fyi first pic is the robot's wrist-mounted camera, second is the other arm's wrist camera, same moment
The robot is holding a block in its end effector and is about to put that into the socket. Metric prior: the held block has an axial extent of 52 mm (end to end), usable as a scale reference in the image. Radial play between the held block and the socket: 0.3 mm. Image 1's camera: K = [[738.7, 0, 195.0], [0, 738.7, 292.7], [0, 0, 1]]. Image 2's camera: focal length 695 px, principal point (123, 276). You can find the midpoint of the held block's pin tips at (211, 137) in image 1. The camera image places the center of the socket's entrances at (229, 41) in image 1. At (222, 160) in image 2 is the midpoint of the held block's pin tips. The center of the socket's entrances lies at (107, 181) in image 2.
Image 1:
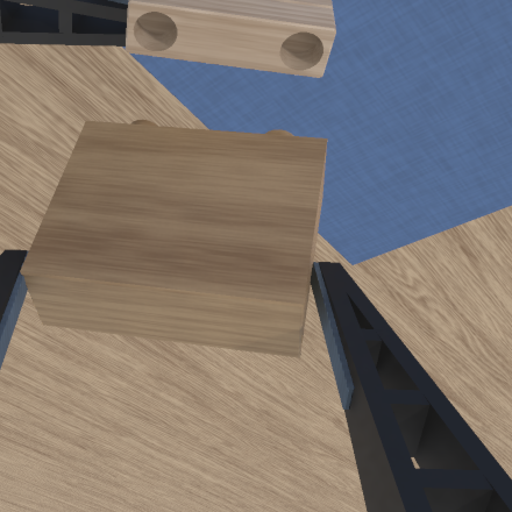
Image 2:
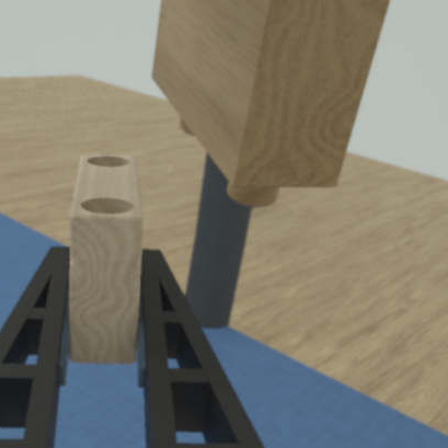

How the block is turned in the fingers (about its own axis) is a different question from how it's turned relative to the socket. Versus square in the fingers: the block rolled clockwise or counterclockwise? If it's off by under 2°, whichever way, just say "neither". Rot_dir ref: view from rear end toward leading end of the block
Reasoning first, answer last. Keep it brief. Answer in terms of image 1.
Across its leading end, its midline runs from (129, 131) to (298, 144)
Square in the fingers, that would run from (128, 122) to (297, 152)
So it's rolled about 7° counterclockwise
Final answer: counterclockwise
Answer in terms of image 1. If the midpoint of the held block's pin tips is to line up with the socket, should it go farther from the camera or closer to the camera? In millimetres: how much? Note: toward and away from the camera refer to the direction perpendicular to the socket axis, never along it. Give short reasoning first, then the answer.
Image 1: leading end at (211, 137), socket at (229, 41)
Image 2: leading end at (222, 160), socket at (107, 181)
Let g be the gap along the axis, d the offset away from image 1's camera, and s the offset to the right in image 1
s ≈ -3.3 mm
In image 1 it looks 21.2 mm out along the axis: 0.54 g + 0.84 d + 0.02 s = 21.2
In image 2 it looks 4.7 mm out along the axis: 0.96 g + 0.04 d + 0.27 s = 4.7
Solving: g = 4.9 mm, d = 22.2 mm
Final answer: closer, 22.2 mm
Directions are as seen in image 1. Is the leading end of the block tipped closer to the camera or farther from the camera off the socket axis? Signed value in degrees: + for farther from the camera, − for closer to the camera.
-2
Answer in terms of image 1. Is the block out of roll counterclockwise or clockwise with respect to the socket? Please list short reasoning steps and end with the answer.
Across its leading end, its midline runs from (129, 131) to (298, 144)
Matched to the socket, that would run from (128, 118) to (295, 157)
So it's rolled about 12° counterclockwise
Final answer: counterclockwise
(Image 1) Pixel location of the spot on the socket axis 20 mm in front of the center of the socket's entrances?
(228, 99)
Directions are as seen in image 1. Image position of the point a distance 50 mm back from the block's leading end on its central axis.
(164, 308)
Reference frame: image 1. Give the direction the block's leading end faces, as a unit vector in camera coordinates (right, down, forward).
[0.20, -0.79, 0.58]
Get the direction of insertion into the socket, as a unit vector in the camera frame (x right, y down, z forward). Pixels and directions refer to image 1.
[0.04, -0.78, 0.62]
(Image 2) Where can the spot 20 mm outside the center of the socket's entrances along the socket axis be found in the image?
(110, 77)
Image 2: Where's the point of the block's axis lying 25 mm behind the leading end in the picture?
(247, 29)
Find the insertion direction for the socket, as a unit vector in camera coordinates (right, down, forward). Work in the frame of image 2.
[-0.04, 0.92, 0.40]
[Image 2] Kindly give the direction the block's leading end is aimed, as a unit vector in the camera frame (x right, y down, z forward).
[-0.10, 0.84, 0.53]
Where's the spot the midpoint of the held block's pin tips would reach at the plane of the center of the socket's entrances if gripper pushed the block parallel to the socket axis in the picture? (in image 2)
(220, 185)
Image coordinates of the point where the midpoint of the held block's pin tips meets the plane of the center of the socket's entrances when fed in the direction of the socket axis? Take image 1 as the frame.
(212, 124)
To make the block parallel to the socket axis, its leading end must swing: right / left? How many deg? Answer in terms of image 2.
right, 4°
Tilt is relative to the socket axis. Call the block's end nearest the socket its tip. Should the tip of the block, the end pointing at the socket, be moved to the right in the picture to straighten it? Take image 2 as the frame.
Yes
